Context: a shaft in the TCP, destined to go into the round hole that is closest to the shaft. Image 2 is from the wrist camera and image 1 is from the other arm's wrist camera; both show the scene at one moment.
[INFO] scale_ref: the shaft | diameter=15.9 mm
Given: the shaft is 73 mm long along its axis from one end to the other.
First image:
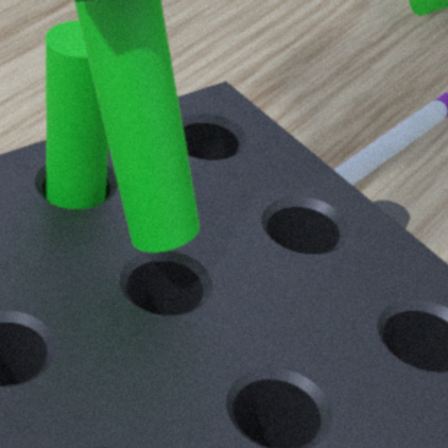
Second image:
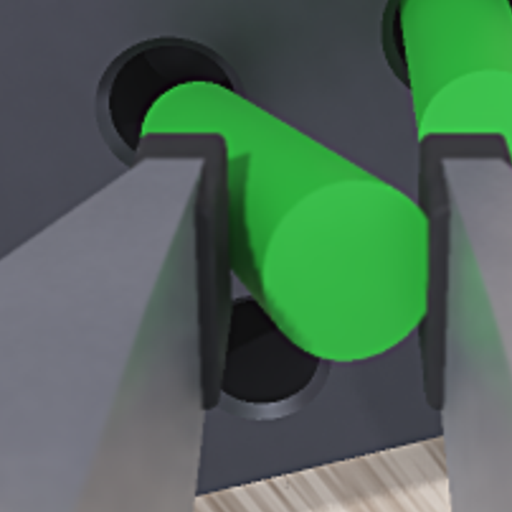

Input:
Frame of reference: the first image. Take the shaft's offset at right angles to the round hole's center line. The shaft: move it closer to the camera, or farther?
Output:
Closer

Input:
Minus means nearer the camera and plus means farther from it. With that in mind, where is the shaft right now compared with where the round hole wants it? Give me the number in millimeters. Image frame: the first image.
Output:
+4.4 mm

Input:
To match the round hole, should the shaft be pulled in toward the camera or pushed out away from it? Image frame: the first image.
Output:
Pulled in

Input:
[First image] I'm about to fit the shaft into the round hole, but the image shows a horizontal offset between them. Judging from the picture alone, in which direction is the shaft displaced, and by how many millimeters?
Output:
Left, 2.0 mm.

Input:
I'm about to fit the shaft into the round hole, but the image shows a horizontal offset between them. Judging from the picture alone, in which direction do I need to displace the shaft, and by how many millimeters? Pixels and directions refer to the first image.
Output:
Right, 2.0 mm.

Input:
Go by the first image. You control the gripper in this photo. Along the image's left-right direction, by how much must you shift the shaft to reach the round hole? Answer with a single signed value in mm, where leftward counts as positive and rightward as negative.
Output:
-2.0 mm

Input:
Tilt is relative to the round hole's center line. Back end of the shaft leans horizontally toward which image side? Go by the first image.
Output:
Left

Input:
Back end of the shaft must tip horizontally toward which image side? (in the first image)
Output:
Right

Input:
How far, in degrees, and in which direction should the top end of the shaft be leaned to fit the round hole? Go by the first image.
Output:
18.3° to the right

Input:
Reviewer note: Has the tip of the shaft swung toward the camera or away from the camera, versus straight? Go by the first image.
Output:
The tip has swung 9.9° toward the camera.
